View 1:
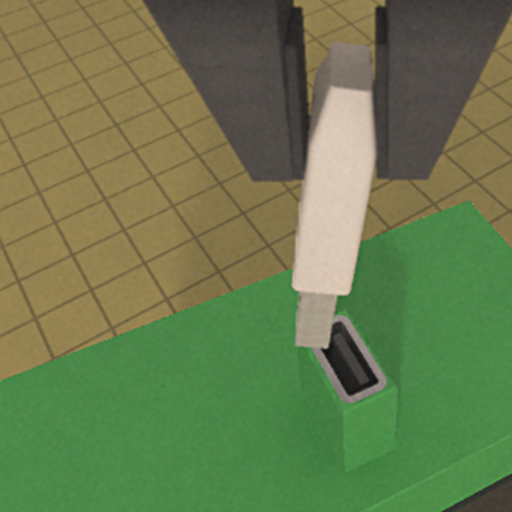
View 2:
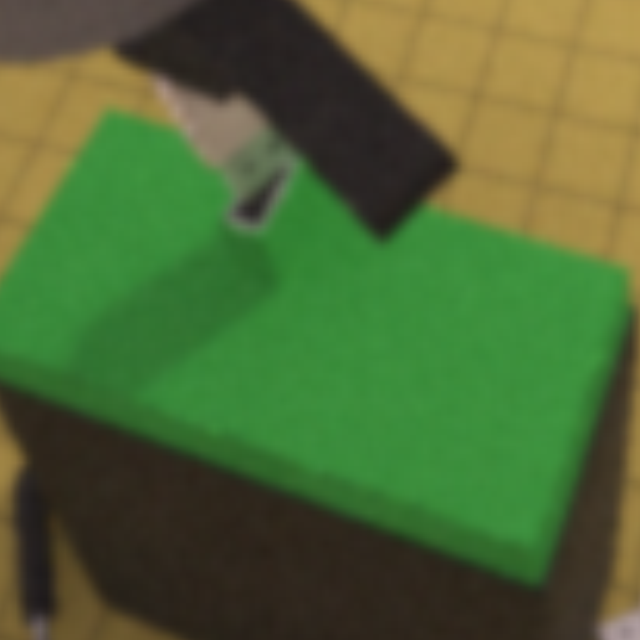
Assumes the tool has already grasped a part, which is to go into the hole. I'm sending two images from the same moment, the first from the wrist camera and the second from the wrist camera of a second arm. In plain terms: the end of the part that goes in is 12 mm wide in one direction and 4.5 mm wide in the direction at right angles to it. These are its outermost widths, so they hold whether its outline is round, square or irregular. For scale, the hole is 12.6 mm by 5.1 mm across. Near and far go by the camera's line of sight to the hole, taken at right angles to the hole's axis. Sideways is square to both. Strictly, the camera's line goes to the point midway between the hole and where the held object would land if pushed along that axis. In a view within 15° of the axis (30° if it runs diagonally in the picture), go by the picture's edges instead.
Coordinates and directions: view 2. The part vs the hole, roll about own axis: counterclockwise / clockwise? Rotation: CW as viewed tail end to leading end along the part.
Clockwise
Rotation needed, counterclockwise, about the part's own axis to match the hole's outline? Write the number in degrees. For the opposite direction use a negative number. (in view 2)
27
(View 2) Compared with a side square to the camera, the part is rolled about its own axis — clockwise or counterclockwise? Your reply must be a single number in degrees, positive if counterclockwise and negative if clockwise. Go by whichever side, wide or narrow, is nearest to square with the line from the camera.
12
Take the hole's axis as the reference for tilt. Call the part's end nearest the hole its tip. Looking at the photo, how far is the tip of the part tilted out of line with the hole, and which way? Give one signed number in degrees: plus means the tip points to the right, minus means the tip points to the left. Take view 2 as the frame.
7°
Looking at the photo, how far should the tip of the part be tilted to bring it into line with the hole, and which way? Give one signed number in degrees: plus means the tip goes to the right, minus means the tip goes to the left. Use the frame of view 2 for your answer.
-7°
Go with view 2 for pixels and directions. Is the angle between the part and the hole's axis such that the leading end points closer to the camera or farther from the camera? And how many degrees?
Closer, 7°
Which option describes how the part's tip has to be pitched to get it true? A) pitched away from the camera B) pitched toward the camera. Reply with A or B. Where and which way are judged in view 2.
A
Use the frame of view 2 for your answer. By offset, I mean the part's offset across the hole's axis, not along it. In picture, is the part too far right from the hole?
Yes
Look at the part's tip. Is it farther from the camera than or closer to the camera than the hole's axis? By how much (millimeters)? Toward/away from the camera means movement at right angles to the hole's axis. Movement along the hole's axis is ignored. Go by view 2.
Closer, 4 mm
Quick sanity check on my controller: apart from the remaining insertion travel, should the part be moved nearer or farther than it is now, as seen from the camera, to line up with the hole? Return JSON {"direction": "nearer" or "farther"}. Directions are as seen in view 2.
{"direction": "farther"}
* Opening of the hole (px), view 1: [344, 357]
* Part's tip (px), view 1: [313, 313]
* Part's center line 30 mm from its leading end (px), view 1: [340, 137]
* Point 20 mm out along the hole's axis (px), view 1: [341, 267]
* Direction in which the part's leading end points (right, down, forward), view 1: [-0.16, 0.77, 0.62]
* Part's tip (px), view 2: [265, 170]
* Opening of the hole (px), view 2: [261, 189]
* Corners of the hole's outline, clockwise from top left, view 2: [265, 154], [291, 162], [258, 225], [231, 217]
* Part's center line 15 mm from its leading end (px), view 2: [235, 115]
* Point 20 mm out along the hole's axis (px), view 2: [239, 123]
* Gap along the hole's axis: 11 mm
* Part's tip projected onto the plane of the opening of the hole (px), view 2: [277, 204]
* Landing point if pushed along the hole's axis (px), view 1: [316, 358]
